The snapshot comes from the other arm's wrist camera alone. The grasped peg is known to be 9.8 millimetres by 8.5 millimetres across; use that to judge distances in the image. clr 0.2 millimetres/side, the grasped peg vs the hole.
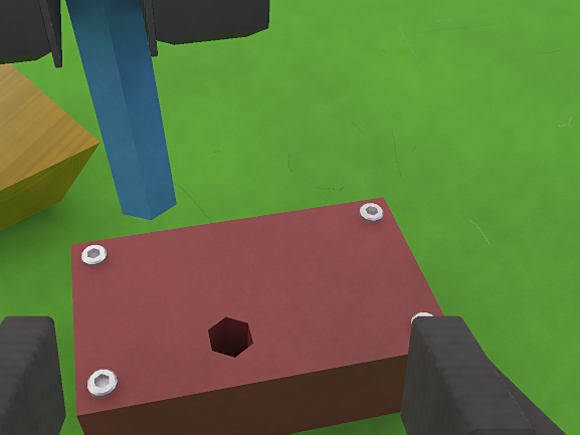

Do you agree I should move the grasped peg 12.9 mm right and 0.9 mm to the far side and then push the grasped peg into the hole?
Not yet. Tilt the grasped peg's back end 3 degrees right, pivoting on its tip. Then make that move, and guide it straight in.
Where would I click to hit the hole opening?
(230, 336)
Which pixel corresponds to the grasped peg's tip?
(148, 198)
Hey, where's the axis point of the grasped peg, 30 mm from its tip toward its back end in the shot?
(110, 26)
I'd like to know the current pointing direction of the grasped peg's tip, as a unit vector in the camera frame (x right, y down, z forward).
[0.05, 0.68, 0.73]
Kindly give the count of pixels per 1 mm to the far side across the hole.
4.0
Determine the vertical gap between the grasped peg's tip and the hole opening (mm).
44.6 mm
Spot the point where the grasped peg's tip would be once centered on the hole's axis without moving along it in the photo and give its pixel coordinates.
(228, 187)
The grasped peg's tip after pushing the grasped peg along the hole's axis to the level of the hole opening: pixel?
(170, 346)
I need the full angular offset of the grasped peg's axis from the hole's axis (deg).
3 degrees
